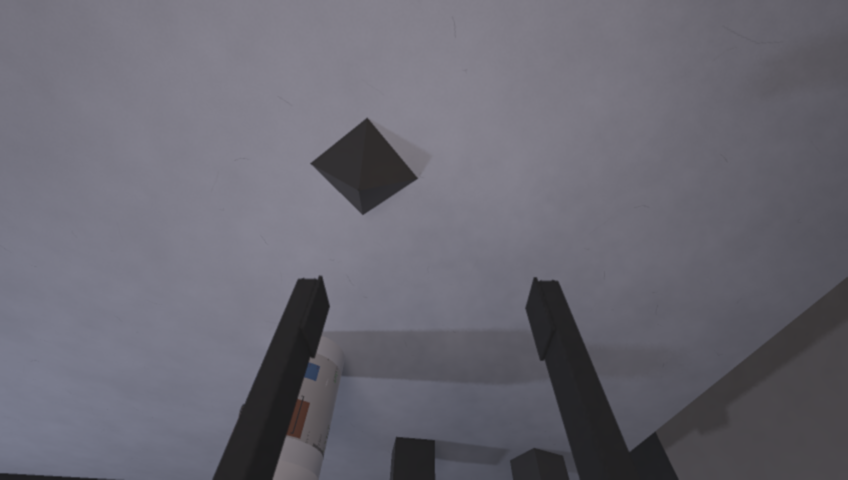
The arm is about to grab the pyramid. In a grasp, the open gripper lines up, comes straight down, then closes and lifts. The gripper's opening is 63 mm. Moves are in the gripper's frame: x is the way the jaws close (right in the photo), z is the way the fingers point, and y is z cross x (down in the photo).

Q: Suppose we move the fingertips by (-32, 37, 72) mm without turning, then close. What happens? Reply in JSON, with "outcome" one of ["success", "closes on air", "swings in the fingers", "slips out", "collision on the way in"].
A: {"outcome": "closes on air"}

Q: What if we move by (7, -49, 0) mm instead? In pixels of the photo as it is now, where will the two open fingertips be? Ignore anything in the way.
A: (320, 138) and (604, 139)

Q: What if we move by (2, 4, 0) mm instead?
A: (336, 300) and (533, 301)
